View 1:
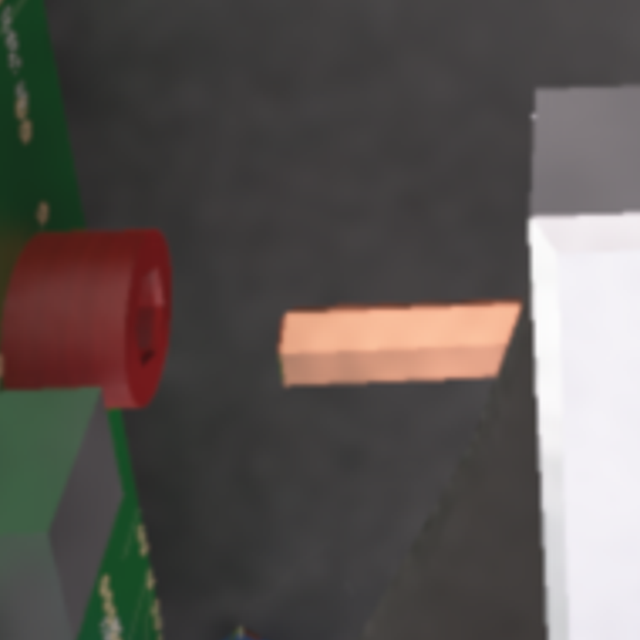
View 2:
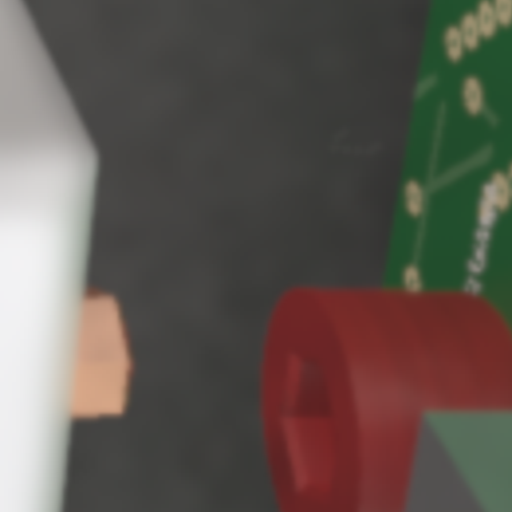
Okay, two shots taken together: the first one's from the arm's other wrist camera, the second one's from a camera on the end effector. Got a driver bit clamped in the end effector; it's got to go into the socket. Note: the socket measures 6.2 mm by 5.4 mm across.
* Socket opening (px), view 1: (149,316)
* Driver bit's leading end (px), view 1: (285,345)
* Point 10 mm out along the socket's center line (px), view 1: (292,310)
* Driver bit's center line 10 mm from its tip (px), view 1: (421,339)
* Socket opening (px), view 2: (308,426)
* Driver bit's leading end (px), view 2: (115,349)
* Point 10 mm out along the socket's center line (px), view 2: (90,422)
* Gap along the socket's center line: 9.1 mm
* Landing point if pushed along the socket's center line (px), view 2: (316,353)
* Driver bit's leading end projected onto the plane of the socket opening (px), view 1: (157,350)
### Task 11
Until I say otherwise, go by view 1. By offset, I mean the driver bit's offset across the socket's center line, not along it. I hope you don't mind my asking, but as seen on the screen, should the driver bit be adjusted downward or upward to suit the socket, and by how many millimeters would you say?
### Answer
Upward, 2.4 mm
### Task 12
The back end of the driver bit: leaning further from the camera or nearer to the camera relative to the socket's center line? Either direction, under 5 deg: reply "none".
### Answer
none
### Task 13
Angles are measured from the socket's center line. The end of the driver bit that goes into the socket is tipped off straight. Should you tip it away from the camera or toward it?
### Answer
toward
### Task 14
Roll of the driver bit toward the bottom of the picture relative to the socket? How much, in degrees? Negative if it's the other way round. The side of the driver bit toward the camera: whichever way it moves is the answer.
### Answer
-4
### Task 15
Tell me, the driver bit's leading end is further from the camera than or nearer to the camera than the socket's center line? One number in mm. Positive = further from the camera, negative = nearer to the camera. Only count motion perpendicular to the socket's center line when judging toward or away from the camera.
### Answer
+2.8
